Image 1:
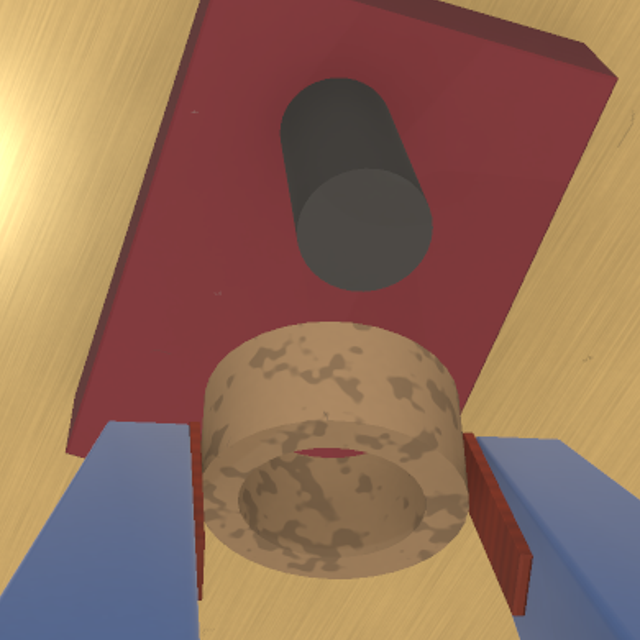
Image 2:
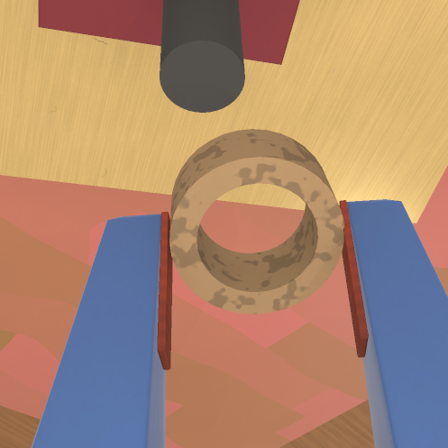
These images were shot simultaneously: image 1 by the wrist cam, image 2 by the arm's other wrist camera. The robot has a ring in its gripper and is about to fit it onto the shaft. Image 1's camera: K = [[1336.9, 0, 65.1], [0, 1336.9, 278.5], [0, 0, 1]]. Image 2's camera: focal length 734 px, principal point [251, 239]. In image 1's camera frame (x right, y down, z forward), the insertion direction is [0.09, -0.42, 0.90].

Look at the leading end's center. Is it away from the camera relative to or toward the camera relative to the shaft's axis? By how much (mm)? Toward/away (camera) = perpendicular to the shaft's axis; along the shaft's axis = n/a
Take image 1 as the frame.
0 mm
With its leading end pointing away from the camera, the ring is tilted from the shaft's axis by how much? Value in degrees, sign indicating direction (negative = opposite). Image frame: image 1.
-19
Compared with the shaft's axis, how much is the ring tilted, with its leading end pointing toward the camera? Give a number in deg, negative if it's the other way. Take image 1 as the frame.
19
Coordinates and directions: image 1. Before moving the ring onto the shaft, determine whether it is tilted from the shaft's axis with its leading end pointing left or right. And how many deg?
8° right
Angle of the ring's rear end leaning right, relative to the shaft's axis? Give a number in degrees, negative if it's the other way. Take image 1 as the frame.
-8
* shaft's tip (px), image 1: [364, 231]
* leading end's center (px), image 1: [329, 404]
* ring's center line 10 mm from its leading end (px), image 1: [330, 502]
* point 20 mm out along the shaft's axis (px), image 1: [388, 316]
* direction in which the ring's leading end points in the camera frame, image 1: [0.13, -0.70, 0.70]
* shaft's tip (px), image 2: [202, 78]
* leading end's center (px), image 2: [251, 204]
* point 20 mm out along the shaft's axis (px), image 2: [203, 157]
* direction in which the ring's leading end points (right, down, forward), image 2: [-0.08, -0.45, 0.89]
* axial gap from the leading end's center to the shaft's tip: 33 mm
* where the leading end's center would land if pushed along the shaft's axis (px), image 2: [239, 63]
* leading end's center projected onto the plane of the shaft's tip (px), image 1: [302, 248]
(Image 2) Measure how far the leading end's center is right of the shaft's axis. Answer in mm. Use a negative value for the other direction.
6
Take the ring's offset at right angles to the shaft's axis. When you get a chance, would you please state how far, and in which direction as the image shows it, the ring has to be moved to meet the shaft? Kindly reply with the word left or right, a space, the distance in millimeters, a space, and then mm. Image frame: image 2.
left 6 mm
